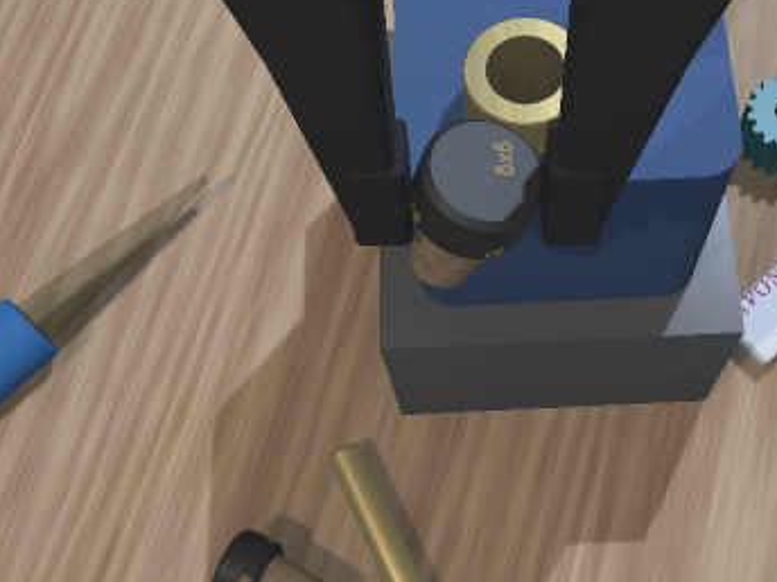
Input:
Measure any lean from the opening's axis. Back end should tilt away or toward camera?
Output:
toward

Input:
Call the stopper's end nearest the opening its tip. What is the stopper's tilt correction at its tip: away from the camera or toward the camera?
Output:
The tip needs 4° away from the camera.

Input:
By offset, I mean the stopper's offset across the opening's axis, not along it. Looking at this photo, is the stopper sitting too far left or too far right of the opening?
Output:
It's sitting too far left.

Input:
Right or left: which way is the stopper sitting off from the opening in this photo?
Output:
left

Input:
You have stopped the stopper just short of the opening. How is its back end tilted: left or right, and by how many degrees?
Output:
Right, 16°

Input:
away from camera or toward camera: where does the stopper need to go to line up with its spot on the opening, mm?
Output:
away from camera, 31.6 mm

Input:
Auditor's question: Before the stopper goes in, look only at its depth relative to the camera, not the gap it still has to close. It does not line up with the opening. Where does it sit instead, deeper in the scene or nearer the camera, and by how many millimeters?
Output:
Nearer the camera, 31.6 mm
